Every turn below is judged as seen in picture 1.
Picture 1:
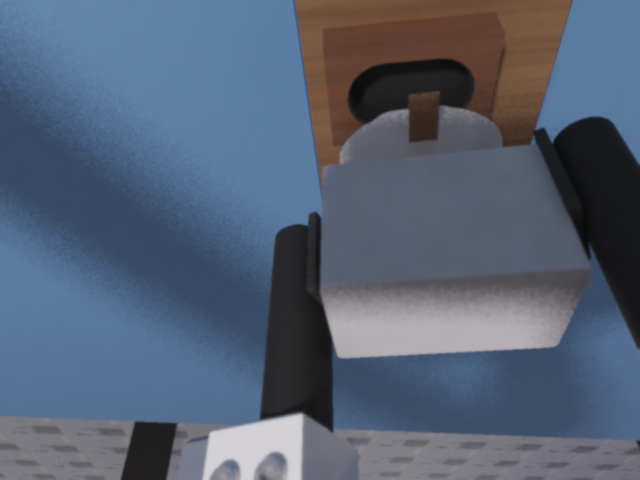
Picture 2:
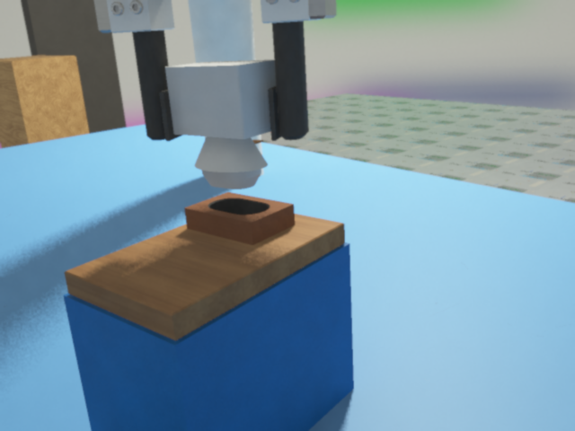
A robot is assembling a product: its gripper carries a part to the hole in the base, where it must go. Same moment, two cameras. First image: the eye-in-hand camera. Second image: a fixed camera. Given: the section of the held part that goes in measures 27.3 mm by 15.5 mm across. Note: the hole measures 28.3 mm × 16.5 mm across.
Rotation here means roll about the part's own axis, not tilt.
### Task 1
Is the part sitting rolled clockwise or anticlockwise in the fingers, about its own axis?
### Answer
Clockwise
